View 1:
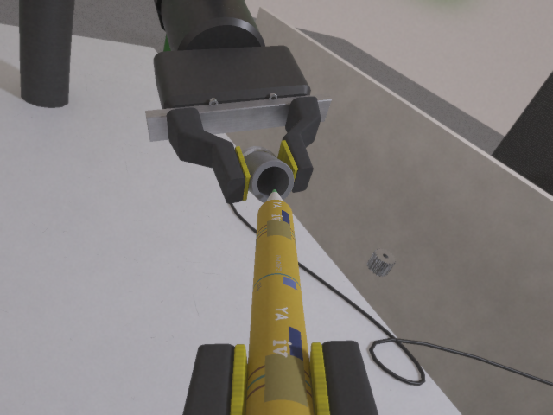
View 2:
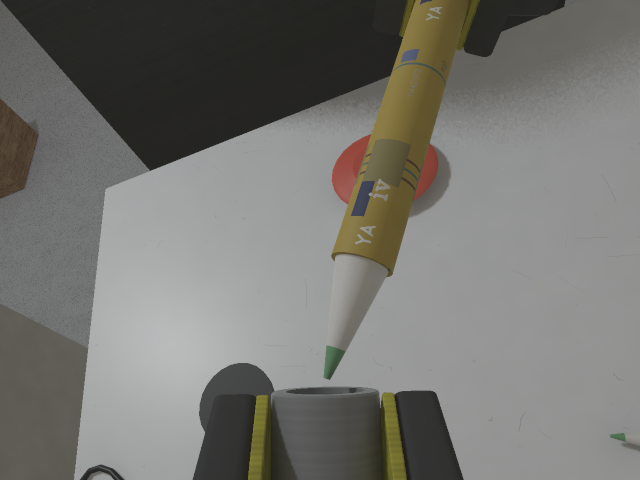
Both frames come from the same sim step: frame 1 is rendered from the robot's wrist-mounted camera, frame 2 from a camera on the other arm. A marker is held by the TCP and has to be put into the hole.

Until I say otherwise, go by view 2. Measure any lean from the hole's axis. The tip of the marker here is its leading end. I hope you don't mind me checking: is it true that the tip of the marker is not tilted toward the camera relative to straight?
No
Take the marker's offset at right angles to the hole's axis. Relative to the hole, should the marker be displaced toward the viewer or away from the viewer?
Toward the viewer
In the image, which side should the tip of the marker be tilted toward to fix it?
Right
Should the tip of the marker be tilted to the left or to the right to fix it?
The tip should be tilted to the right.
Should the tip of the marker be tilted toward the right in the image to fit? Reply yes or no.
yes
